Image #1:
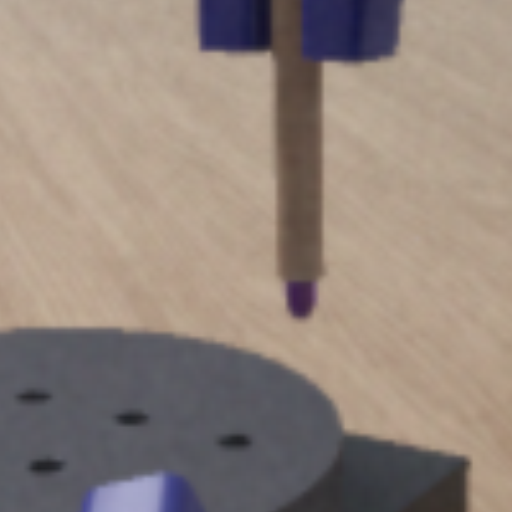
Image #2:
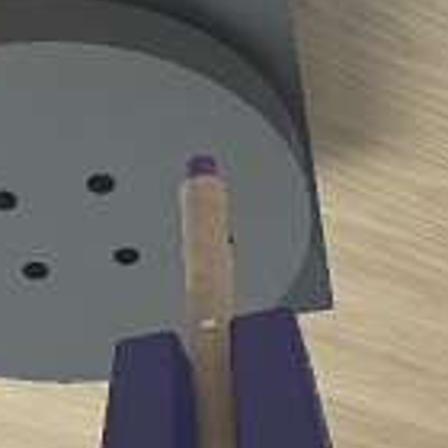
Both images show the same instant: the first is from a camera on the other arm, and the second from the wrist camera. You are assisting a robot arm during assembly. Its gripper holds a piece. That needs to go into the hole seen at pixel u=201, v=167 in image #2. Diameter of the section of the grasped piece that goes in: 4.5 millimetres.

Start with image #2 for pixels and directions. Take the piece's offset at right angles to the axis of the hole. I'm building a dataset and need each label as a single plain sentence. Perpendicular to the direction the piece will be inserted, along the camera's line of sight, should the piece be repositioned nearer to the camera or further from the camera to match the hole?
It should be repositioned further from the camera.
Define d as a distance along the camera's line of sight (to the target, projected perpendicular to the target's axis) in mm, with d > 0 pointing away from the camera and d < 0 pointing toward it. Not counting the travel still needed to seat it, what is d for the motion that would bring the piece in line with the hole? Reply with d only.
15.5
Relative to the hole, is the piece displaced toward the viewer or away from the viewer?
Toward the viewer
